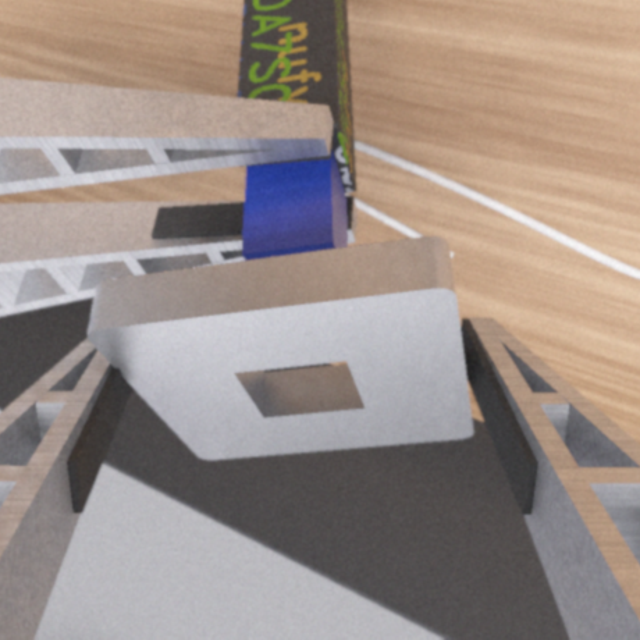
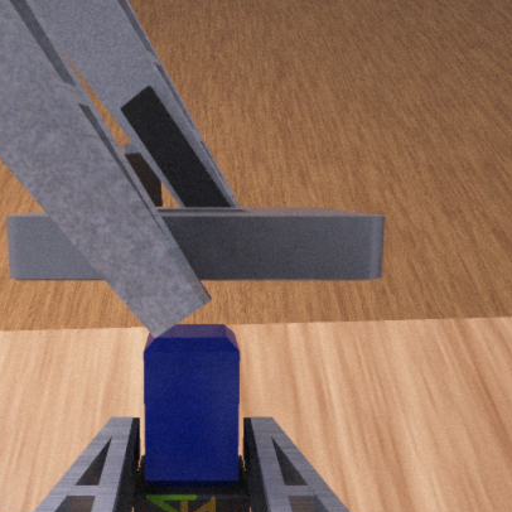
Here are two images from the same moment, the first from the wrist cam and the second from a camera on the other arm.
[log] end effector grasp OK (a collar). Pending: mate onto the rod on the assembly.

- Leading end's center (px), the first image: (302,344)
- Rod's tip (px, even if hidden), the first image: (297,283)
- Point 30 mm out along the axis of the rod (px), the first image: (297,451)
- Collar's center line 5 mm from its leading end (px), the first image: (302,371)
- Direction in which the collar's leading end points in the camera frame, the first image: [0.00, -0.82, 0.57]
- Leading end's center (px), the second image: (194,262)
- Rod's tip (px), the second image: (191,330)
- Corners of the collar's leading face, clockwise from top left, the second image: (4,280), (69,249), (319,249), (386,280)
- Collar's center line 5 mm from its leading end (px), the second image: (194,232)
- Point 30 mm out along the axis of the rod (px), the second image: (191,148)
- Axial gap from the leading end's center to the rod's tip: 11.6 mm
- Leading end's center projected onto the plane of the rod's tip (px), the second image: (194,329)
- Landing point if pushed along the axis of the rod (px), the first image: (302,284)

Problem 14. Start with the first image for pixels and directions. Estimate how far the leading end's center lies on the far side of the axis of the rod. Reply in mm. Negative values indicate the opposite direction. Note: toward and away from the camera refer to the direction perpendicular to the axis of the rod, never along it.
0.4

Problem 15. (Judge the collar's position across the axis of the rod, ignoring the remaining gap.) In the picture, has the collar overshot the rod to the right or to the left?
It has overshot to the right.

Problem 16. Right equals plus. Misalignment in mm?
0.8 mm

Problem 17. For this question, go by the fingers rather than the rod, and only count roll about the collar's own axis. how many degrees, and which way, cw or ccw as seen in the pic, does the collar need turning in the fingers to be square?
13° cw

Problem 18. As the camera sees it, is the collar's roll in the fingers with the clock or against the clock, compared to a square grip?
against the clock

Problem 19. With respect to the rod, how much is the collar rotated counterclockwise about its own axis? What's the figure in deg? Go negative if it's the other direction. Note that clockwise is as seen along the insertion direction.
0
